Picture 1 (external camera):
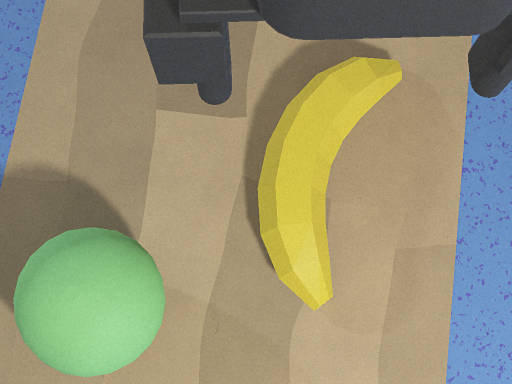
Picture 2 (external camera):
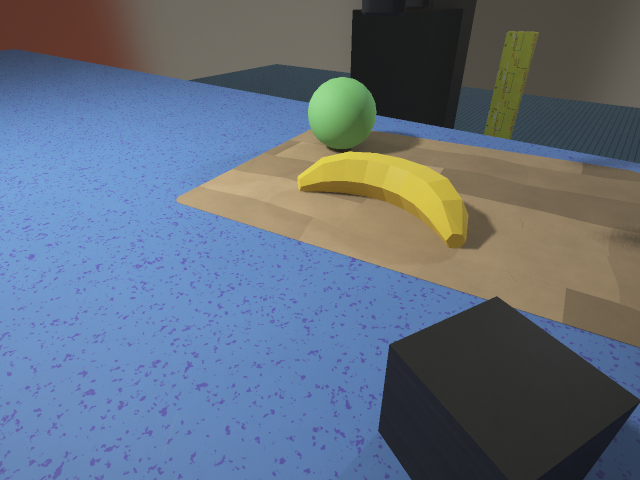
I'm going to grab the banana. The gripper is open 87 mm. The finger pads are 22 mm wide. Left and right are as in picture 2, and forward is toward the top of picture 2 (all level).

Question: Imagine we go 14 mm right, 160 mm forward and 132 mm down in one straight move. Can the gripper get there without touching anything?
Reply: No
